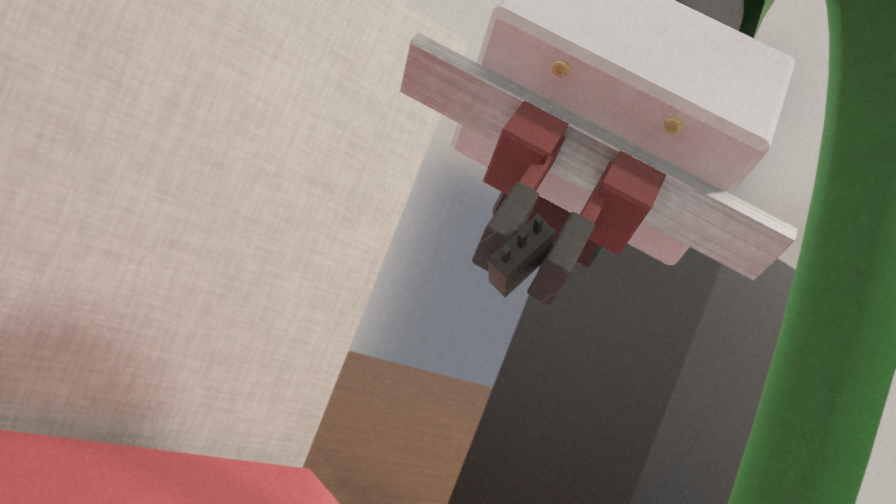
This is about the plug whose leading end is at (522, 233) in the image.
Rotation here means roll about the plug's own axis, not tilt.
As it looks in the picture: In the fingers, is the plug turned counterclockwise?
no
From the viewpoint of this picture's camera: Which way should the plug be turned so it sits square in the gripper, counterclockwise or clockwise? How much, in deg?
17° counterclockwise
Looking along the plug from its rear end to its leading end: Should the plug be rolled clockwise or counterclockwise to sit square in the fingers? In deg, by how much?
17° clockwise
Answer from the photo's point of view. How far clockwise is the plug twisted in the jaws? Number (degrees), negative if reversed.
17
